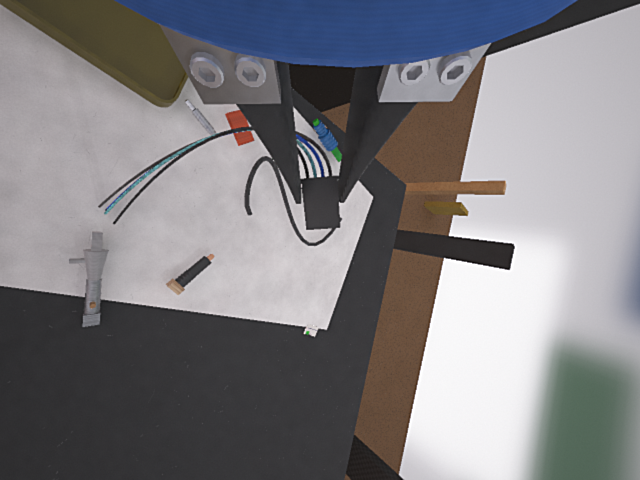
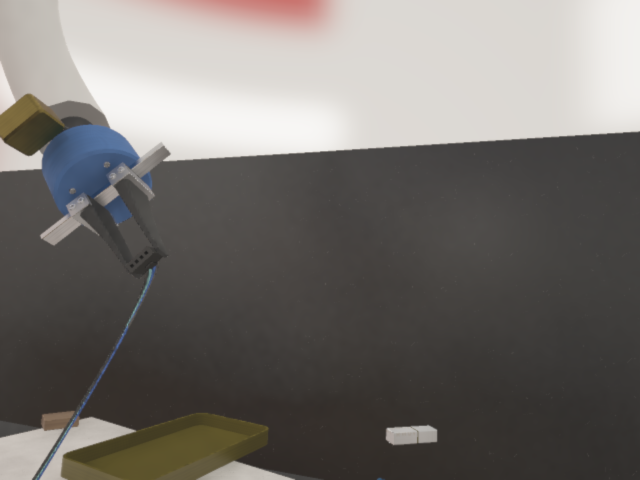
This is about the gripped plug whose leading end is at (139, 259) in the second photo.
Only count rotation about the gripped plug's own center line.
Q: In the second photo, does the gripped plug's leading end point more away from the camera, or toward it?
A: Toward
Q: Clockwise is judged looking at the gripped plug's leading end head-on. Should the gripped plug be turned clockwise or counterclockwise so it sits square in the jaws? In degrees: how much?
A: Clockwise, 5°
